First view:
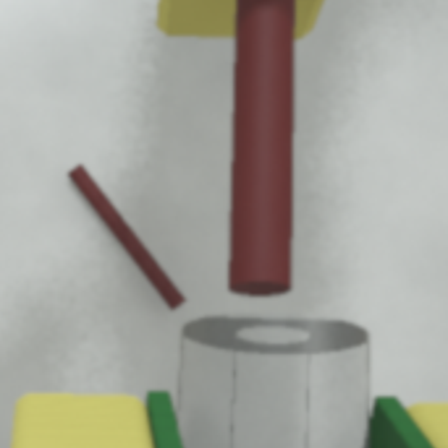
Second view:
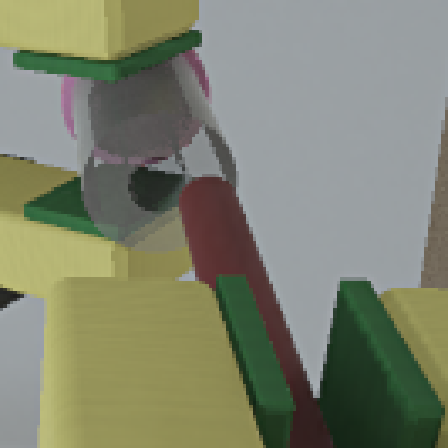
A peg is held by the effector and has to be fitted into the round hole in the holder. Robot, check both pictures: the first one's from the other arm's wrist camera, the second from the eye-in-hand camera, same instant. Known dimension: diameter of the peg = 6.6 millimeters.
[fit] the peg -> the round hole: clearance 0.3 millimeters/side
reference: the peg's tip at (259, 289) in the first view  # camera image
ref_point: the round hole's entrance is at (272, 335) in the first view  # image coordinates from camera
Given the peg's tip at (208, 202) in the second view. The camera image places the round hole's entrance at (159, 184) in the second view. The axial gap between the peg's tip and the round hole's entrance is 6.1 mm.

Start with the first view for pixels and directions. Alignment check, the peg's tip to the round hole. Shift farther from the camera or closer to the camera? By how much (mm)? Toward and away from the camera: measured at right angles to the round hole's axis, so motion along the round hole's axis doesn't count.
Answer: 4 mm closer
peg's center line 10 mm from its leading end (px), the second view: (220, 241)
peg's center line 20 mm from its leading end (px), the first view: (263, 114)
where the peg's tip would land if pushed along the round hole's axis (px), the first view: (257, 344)
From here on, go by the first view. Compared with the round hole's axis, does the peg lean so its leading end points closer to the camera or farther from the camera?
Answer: farther
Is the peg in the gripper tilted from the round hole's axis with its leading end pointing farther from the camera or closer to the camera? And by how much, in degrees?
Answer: 2 degrees farther
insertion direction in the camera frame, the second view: [0.02, -0.43, 0.90]
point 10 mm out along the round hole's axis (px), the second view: (169, 222)
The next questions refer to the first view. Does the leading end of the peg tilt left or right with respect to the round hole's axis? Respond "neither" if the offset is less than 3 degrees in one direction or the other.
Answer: neither
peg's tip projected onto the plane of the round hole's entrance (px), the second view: (199, 180)
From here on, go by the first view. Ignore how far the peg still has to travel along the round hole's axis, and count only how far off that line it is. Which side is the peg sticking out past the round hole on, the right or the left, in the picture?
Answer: left
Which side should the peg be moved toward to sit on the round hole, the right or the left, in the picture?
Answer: right
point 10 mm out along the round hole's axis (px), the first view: (276, 240)
